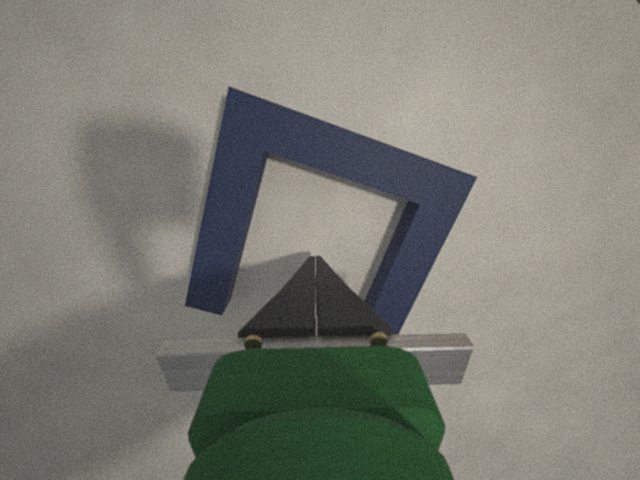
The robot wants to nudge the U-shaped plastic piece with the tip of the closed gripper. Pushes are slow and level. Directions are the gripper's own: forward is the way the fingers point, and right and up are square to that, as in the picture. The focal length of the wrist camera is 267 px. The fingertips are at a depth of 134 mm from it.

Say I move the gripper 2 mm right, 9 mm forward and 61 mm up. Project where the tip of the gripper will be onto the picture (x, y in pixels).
(317, 125)

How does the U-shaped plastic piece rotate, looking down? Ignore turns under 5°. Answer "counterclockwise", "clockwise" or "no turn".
no turn

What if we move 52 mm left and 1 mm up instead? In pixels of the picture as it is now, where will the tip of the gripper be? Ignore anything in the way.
(209, 258)

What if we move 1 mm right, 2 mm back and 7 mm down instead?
(317, 273)

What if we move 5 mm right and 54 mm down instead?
(325, 337)

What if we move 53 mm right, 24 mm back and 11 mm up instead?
(445, 262)
